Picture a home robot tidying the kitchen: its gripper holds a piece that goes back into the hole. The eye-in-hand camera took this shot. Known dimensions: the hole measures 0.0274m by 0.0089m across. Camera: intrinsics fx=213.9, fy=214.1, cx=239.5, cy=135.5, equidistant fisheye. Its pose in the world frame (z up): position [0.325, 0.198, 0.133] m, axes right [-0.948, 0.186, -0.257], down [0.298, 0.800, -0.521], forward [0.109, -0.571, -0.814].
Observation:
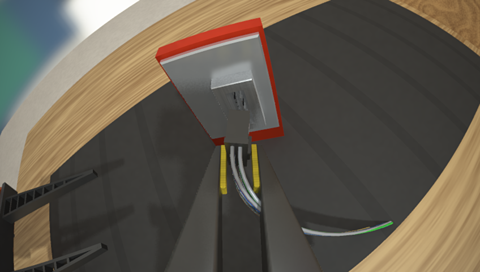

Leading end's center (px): [240, 125]
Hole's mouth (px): [241, 109]
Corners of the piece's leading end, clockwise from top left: [229, 108], [250, 110], [248, 138], [232, 137]
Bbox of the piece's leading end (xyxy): [229, 108, 250, 138]
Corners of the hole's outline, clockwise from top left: [225, 93], [243, 89], [255, 123], [240, 126]
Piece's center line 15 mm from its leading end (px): [236, 156]
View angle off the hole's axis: 50°
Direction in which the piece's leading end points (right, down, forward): [0.09, -0.90, 0.42]
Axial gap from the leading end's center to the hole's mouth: 14.2 mm
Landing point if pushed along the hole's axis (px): [238, 102]
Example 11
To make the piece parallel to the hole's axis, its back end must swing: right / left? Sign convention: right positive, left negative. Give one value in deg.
+8
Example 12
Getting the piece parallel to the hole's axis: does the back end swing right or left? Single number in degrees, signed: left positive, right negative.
-8
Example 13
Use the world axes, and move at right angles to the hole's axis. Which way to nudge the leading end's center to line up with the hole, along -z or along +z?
-z
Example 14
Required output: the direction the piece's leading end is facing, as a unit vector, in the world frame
[-0.31, -0.95, 0.10]
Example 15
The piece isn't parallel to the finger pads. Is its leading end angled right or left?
Right
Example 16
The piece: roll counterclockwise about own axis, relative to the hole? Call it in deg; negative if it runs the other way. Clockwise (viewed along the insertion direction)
-14
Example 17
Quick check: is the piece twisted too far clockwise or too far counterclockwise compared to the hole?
clockwise
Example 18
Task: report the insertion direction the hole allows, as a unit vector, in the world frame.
[-0.15, -0.99, 0.00]
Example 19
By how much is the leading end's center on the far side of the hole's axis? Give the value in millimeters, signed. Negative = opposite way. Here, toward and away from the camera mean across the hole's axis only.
-5.8
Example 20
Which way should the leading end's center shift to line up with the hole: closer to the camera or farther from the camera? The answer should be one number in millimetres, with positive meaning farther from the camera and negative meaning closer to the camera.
+5.8
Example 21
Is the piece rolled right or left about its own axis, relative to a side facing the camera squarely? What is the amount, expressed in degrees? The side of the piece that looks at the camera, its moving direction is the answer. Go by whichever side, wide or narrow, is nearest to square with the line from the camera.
Left, 3°
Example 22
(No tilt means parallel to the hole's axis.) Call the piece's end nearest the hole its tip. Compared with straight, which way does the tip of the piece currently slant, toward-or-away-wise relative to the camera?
Toward the camera
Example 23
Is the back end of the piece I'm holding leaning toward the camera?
No.
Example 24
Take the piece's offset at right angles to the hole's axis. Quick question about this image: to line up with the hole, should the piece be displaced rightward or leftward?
It should be displaced rightward.
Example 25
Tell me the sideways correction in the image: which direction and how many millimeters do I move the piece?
Right, 1.2 mm
